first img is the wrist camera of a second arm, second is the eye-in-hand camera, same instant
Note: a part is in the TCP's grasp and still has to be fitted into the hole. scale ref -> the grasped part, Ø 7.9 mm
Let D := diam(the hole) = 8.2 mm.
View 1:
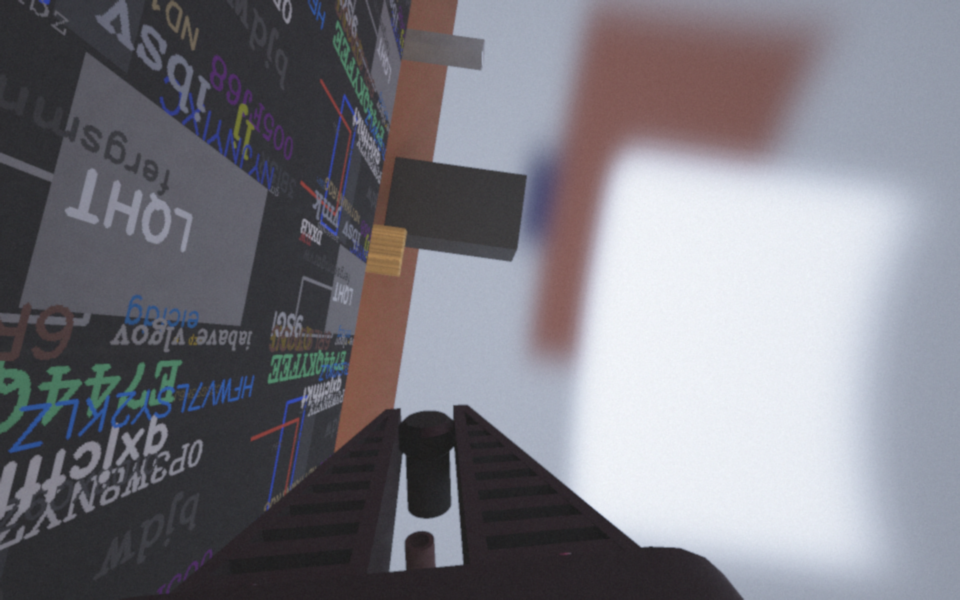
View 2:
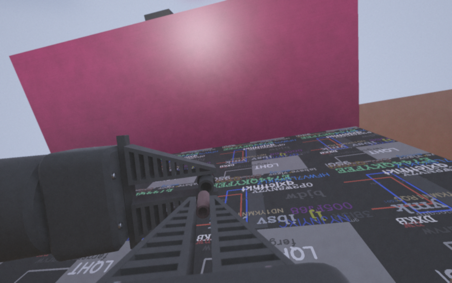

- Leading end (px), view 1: (419,540)
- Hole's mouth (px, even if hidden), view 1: (429,504)
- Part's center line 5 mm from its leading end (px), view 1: (420,558)
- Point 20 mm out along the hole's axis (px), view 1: (432,573)
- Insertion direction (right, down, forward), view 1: [-0.02, -0.99, -0.12]
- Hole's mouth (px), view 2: (206,187)
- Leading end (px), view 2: (203,196)
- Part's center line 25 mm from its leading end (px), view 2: (202,211)
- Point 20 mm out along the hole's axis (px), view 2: (206,197)
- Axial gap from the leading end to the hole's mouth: 9 mm
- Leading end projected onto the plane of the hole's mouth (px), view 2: (204,191)
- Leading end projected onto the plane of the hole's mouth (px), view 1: (418,509)
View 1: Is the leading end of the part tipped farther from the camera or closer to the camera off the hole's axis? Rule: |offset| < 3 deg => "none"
none
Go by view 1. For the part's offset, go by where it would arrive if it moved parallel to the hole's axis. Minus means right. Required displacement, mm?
-3 mm
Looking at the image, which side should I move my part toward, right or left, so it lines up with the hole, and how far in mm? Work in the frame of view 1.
Right, 3 mm
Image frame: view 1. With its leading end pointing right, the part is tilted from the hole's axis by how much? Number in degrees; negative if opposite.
-0.8
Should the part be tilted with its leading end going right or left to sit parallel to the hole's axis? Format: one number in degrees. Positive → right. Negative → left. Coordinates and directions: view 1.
0.8
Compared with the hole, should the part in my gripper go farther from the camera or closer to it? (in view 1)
It should go farther from the camera.
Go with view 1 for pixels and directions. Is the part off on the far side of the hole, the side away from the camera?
No
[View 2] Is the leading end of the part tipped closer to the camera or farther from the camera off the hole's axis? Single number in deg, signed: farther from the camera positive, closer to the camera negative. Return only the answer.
0.7
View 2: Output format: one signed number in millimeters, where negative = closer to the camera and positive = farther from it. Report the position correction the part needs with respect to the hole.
-3
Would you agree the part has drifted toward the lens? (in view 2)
No
